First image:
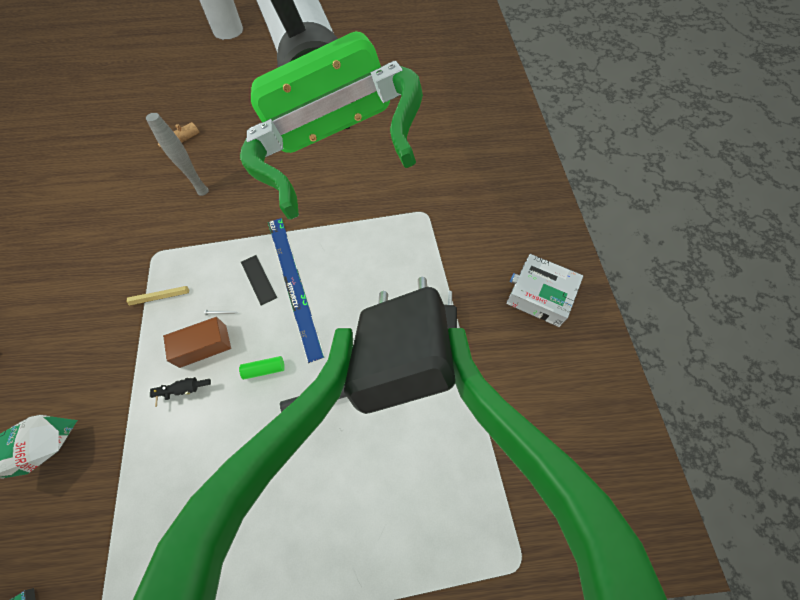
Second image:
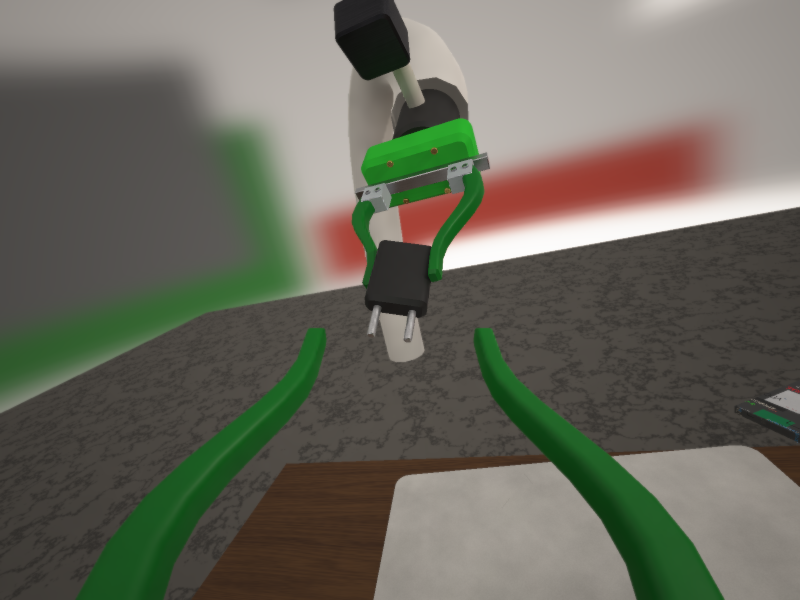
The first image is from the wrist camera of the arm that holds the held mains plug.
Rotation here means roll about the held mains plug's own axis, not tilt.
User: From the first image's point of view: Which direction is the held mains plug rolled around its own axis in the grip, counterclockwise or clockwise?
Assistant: counterclockwise
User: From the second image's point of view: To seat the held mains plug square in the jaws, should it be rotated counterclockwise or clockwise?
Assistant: counterclockwise
